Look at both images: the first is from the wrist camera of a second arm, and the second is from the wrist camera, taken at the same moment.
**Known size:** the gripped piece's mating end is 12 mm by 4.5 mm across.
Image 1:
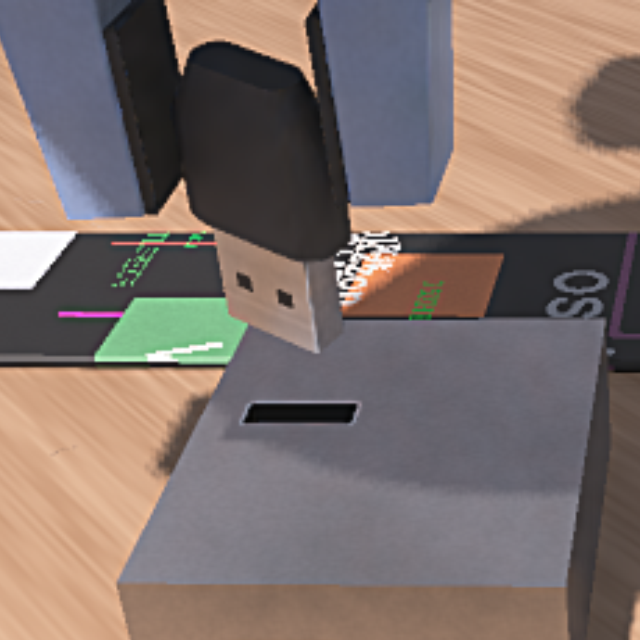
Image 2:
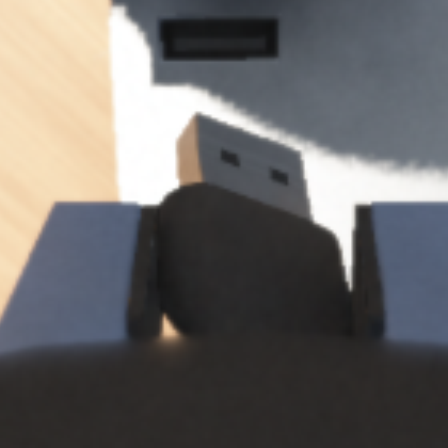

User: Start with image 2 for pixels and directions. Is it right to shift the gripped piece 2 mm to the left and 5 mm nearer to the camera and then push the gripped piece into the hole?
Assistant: Not yet. Swing the gripped piece's back end 3 degrees to the left and 11 degrees nearer to the camera, pivoting on its tip. Turn it 29 degrees anticlockwise, as seen from its back end. Then make that move, and guide it straight in.
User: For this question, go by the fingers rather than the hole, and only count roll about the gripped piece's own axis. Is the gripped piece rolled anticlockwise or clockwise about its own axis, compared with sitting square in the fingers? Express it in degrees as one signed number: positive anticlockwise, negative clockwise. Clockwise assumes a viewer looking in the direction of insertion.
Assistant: -29
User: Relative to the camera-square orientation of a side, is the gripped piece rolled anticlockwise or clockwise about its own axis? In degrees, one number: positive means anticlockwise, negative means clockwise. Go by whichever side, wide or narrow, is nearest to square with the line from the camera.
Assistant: -34
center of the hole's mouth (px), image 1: x=300, y=413
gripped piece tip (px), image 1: x=286, y=325
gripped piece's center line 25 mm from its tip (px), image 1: x=251, y=105
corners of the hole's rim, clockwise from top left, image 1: x=251, y=403, x=358, y=403, x=351, y=424, x=241, y=424
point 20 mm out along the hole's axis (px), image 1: x=272, y=243
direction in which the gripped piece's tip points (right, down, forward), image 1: [0.00, 0.67, 0.75]
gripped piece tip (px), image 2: x=238, y=146
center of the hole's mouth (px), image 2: x=219, y=39
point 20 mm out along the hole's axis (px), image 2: x=221, y=129
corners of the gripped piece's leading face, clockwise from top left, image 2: x=194, y=108, x=302, y=150, x=279, y=182, x=172, y=141
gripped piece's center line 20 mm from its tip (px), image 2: x=256, y=291
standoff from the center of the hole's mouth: 13 mm
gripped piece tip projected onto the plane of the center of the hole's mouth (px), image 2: x=235, y=85
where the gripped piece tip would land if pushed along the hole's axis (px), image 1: x=305, y=438
